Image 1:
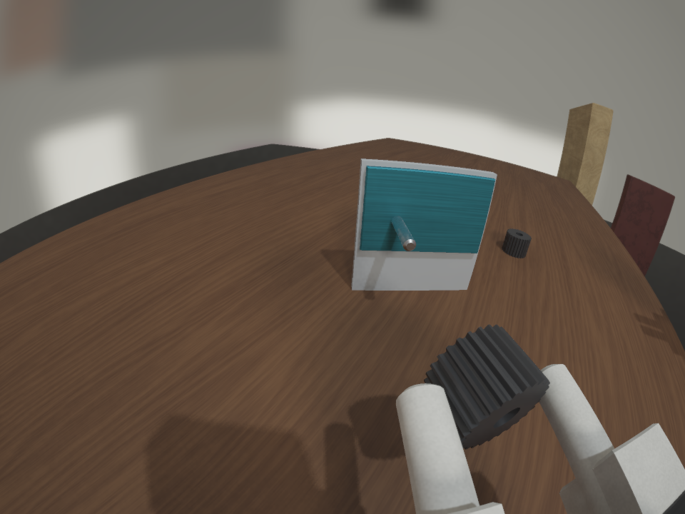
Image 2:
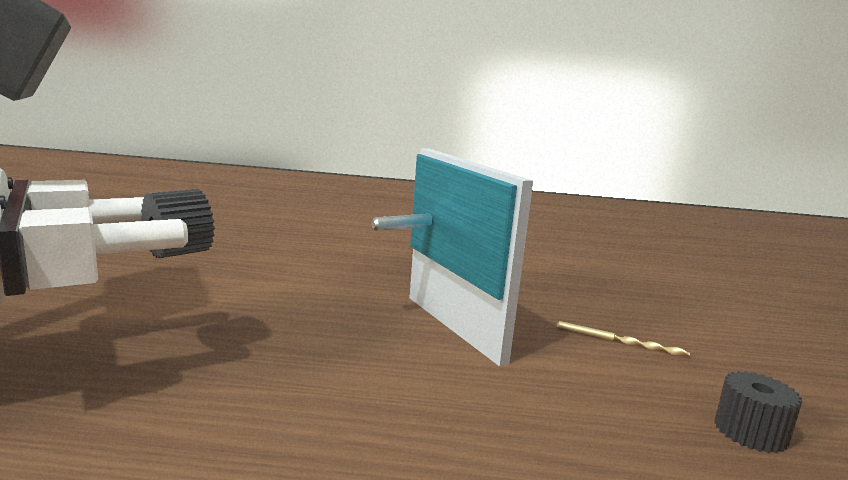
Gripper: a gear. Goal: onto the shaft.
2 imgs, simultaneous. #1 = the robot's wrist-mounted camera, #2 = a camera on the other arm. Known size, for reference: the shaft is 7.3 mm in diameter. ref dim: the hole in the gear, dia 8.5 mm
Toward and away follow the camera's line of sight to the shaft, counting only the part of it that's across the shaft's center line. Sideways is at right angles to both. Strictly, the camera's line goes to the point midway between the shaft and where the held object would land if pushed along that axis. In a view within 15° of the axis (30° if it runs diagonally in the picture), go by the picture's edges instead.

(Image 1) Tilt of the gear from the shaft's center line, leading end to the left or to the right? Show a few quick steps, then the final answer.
Leading end at (467,361)
20 mm back along its center line: (503,413)
If it were straight, that would be at (490,417)
The difference has a component of 13.9 px to the right
At about 3.86 px/mm, that's 13.9 / 3.86 = 3.6 mm
Its back end leans asin(3.6 / 20) = 10° that way, so its leading end points to the left
Answer: left
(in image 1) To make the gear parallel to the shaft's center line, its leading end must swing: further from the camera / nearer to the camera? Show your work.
If it were straight, the gear would be seen about 56° from end-on
It's seen about 64° from end-on
Its back end leans 64 - 56 = 8° further from the camera, so its leading end points nearer to the camera
Answer: further
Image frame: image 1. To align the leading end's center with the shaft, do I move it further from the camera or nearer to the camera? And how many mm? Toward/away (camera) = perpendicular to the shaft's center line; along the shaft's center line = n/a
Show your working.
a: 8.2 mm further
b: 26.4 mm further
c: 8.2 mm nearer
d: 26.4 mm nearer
Image 1: leading end at (467,361), shaft at (410,246)
Image 2: leading end at (201,219), shaft at (373,224)
Let g be the gap along the axis, d the offset away from image 1's camera, and s the offset to the right in image 1
s ≈ 0.6 mm
In image 1 it looks 38.1 mm out along the axis: 0.52 g + 0.85 d = 38.1
In image 2 it looks 78.8 mm out along the axis: 0.9 g - 0.12 d - 0.41 s = 78.8
Solving: g = 86.7 mm, d = -8.2 mm
Answer: a
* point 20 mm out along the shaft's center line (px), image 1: (420,265)
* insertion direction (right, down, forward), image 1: [-0.05, -0.49, 0.87]
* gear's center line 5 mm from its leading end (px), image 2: (190,221)
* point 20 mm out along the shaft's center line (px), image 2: (338,227)
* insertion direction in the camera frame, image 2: [0.86, -0.08, 0.50]
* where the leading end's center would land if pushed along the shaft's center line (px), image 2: (370,209)
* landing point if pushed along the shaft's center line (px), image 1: (405,234)
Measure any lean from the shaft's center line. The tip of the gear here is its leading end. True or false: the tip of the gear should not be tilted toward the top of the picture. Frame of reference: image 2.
True
